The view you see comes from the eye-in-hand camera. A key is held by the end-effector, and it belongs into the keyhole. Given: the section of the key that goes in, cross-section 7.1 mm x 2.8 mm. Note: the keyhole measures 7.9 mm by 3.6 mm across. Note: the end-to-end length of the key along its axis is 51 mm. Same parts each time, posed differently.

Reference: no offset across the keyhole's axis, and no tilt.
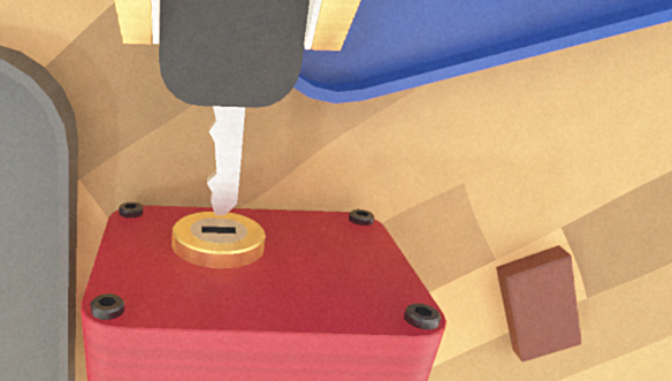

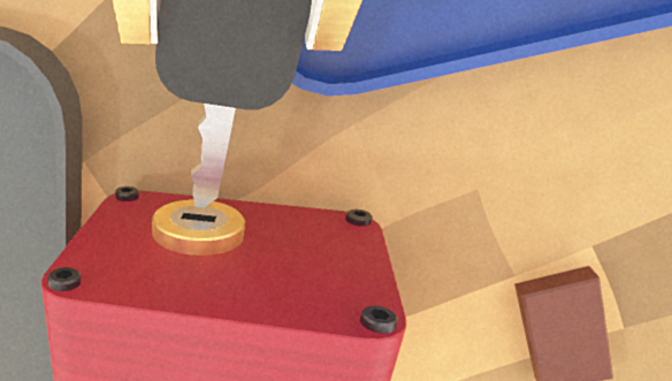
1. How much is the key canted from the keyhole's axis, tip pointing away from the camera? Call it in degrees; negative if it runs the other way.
+6
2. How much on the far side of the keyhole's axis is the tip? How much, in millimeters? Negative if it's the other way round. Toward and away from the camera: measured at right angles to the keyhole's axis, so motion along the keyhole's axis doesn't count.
+2.2
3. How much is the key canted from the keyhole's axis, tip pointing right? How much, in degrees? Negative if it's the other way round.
-7
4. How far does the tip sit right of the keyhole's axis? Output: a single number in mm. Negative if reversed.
+0.2
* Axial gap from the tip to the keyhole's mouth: 2.5 mm

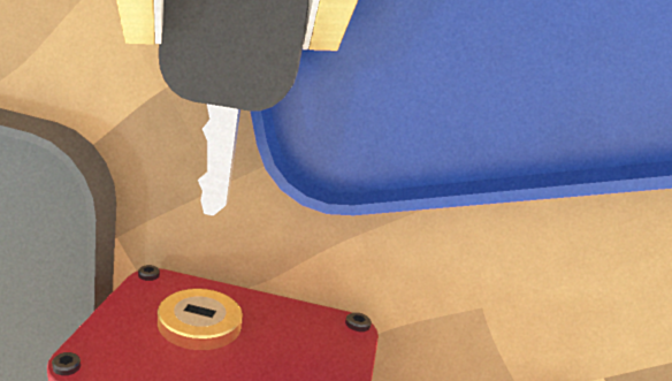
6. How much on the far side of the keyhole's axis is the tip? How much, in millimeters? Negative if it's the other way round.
-0.5
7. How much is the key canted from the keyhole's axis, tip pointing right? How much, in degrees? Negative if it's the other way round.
-3
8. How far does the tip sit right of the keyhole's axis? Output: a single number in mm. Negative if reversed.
+1.2
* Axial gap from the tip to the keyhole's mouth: 27.4 mm

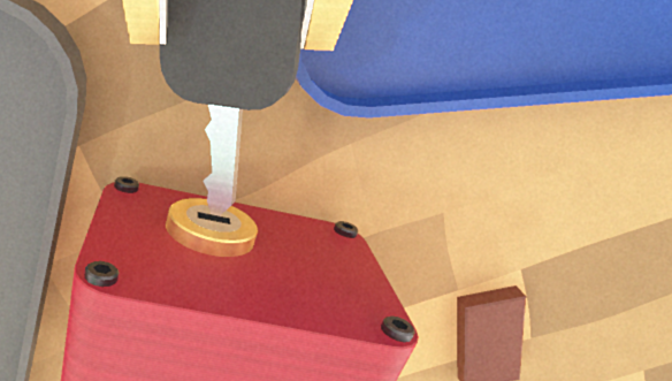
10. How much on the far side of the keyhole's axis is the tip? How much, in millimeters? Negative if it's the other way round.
-3.2
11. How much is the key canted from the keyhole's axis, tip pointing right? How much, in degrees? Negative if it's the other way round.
+10
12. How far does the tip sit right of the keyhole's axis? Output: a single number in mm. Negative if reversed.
+0.5
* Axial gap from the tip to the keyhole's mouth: 3.0 mm

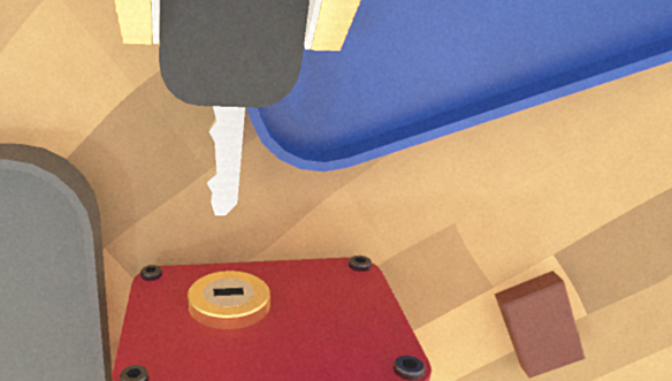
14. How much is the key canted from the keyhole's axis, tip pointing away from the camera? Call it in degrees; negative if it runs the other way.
-1
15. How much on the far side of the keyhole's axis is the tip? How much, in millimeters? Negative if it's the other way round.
-6.1
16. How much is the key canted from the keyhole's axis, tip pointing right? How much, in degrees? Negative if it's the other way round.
-6
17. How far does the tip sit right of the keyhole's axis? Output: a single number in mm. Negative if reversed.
-1.3
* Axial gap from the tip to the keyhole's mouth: 25.5 mm

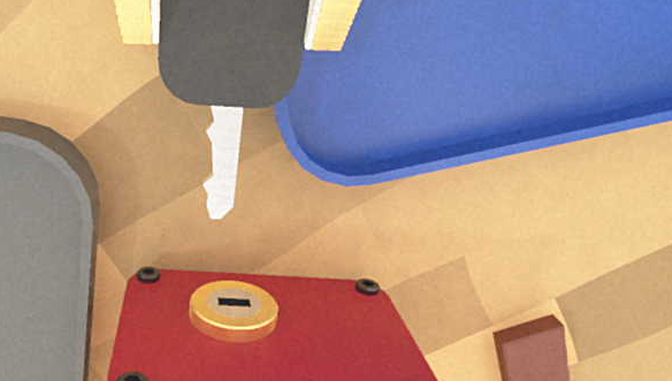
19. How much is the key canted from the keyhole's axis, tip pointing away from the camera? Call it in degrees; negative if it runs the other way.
-2
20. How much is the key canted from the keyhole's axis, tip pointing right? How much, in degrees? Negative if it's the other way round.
0
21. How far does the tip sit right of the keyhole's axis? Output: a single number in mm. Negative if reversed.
-6.4
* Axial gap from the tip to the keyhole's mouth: 22.2 mm

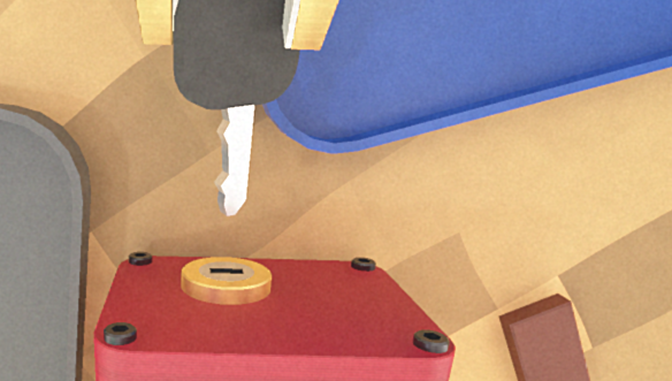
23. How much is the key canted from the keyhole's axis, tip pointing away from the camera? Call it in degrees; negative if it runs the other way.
+10
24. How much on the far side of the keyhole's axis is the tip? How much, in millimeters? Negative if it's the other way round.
-1.3
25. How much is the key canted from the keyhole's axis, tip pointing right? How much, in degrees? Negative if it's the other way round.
-1
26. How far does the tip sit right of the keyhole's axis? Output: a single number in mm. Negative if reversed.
-0.4
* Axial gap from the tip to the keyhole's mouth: 14.4 mm

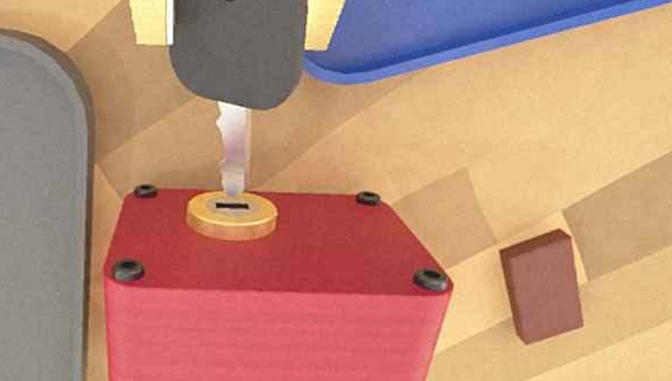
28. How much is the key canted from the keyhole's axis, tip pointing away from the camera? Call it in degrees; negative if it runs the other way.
+17
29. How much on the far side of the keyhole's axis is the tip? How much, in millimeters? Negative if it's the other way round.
+1.7
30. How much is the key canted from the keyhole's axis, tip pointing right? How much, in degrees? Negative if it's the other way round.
+3
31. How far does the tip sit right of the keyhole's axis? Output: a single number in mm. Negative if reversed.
-0.1
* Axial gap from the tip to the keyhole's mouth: 2.6 mm
